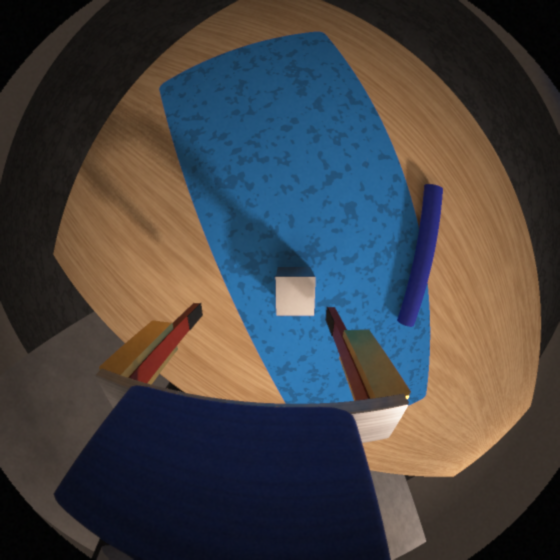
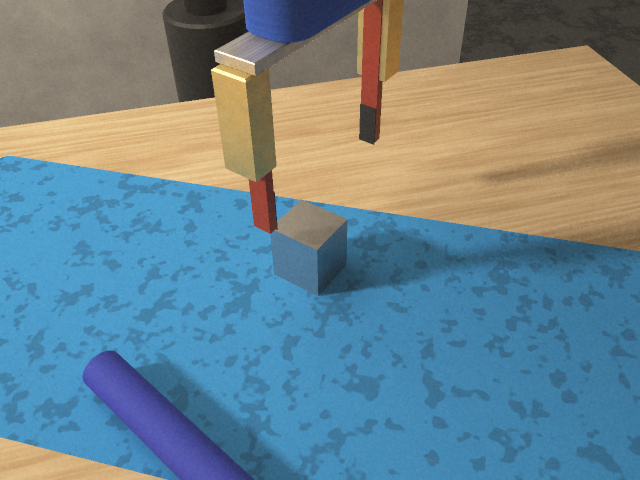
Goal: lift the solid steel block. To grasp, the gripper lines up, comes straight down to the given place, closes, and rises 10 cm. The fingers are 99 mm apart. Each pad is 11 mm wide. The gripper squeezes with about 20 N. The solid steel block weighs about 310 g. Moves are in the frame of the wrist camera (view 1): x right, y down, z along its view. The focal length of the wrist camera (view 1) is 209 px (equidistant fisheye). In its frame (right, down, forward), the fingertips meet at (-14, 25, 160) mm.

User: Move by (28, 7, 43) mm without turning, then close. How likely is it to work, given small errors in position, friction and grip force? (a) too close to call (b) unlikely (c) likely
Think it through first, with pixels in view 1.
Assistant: Open fingertips: (244, 310) and (343, 312)
Their height above the table: 9 mm
Way in: clear.
Between the pads: nothing. They close 4 mm to the side of it.
Answer: b

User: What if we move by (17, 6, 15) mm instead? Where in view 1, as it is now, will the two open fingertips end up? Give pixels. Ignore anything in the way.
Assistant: (226, 314) and (340, 316)
